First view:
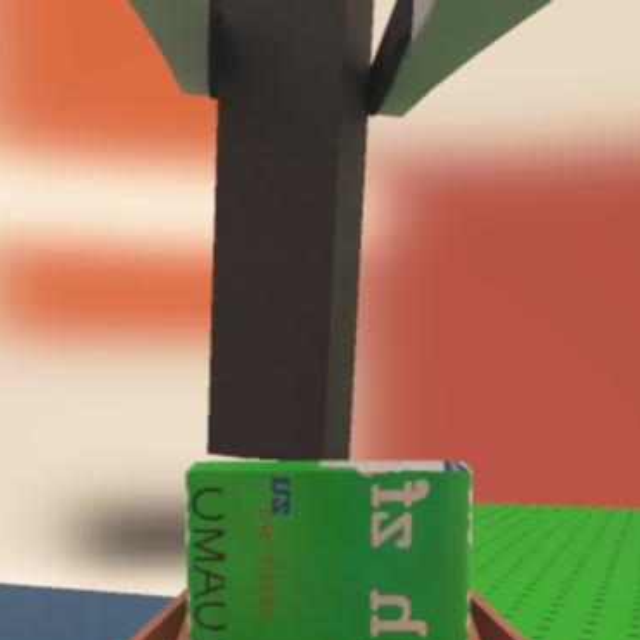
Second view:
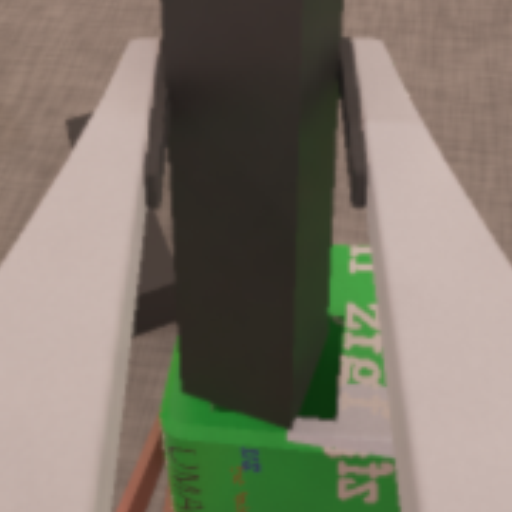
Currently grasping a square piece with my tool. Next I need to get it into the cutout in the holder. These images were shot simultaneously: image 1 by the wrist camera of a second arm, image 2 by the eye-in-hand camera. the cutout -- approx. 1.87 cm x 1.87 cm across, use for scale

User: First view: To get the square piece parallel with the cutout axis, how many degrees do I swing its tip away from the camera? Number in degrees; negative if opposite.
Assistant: -0.4

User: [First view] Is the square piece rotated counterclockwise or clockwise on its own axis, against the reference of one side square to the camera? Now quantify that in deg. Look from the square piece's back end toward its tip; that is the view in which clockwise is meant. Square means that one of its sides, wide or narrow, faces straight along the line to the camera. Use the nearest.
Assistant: clockwise, 16.4°

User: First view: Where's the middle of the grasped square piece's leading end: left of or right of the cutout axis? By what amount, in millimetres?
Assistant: left, 3.7 mm

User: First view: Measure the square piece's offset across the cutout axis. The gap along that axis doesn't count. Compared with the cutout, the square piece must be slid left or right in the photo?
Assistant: Right

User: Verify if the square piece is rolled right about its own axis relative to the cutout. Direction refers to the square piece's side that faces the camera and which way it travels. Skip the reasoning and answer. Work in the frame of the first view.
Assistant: no

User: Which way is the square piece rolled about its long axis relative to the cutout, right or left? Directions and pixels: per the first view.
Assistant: left

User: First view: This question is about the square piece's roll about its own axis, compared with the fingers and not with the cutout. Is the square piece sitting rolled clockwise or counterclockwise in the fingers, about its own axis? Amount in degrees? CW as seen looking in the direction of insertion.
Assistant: clockwise, 20.8°

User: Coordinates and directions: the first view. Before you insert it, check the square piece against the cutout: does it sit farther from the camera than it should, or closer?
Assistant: Closer

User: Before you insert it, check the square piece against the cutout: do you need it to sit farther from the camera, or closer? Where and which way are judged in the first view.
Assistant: Farther

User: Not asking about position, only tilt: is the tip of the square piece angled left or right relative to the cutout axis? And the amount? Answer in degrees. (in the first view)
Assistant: left, 2.9°

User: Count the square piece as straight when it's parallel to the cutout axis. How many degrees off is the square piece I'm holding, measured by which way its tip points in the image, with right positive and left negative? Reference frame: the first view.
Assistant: -2.9°
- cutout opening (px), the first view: (305, 463)
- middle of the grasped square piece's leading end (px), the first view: (281, 459)
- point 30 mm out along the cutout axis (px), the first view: (304, 260)
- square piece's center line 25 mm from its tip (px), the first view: (288, 288)
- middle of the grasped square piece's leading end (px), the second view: (256, 362)
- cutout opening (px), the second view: (280, 361)
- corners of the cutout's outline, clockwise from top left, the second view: (229, 307), (344, 315), (337, 421), (210, 410)
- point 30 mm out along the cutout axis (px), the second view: (272, 218)
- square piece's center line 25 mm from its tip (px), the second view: (256, 246)
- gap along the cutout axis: 0.7 mm
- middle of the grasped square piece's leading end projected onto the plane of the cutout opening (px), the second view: (256, 365)
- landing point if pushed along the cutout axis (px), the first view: (281, 463)
